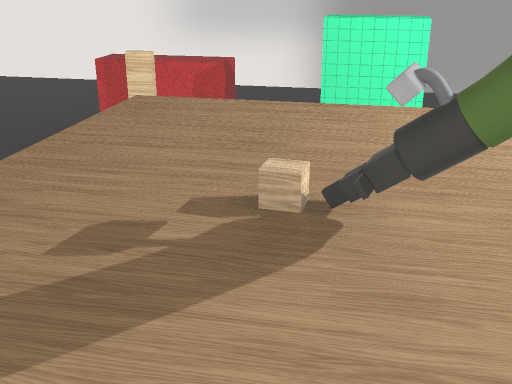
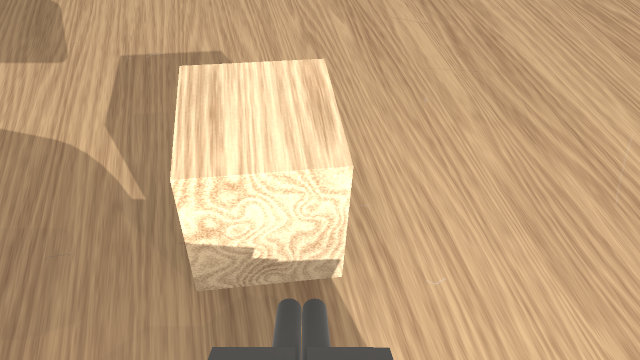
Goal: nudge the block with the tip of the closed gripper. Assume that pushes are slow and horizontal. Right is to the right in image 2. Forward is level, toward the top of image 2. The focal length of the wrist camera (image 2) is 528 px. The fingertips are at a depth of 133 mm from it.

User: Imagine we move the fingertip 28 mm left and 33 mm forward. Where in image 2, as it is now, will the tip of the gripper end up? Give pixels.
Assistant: (208, 237)

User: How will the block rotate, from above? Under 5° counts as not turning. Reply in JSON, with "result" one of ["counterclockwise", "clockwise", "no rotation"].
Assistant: {"result": "clockwise"}

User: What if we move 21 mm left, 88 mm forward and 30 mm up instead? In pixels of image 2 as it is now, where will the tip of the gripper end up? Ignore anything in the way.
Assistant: (244, 48)

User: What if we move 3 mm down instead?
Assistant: (301, 346)

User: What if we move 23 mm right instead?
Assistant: (391, 343)

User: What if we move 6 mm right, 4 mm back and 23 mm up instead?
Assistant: (331, 307)
